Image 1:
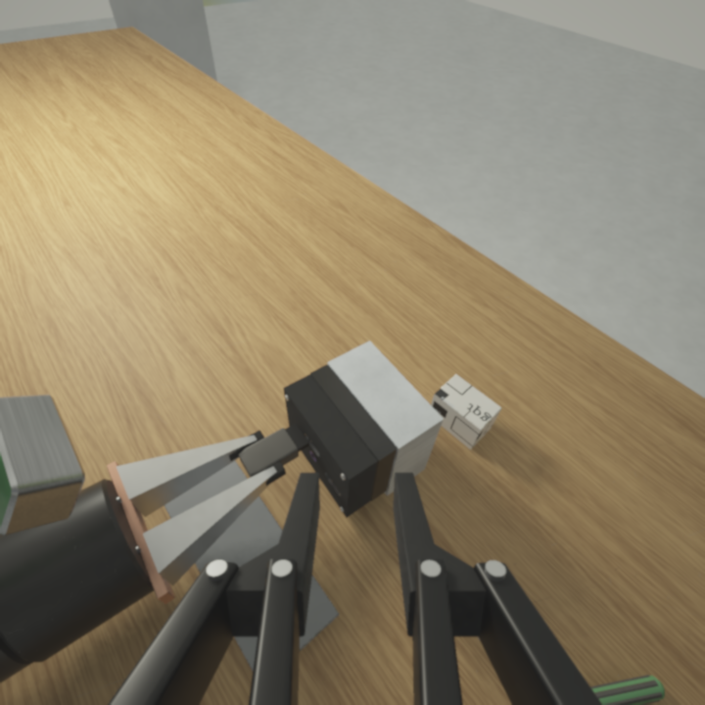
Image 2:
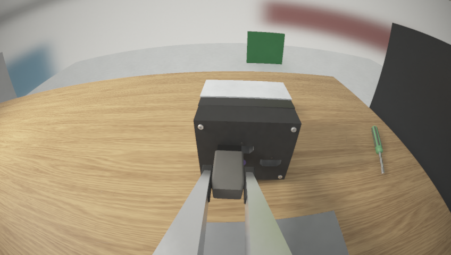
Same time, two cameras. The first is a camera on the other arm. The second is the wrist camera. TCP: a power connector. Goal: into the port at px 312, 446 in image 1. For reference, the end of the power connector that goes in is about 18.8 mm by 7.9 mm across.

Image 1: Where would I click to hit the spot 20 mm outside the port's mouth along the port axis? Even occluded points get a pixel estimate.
(287, 460)
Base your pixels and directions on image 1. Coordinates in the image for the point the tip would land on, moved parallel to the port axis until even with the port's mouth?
(304, 434)
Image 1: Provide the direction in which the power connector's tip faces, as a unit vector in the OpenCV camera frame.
[0.81, -0.41, 0.43]
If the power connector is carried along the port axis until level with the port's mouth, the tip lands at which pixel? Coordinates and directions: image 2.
(229, 147)
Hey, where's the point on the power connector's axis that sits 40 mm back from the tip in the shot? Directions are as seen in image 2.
(227, 188)
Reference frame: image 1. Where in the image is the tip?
(302, 435)
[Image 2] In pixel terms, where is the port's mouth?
(241, 149)
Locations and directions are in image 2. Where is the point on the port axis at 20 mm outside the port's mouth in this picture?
(242, 167)
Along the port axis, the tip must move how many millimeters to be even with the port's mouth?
1.7 mm
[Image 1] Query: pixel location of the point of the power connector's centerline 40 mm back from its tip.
(252, 464)
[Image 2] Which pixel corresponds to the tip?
(229, 148)
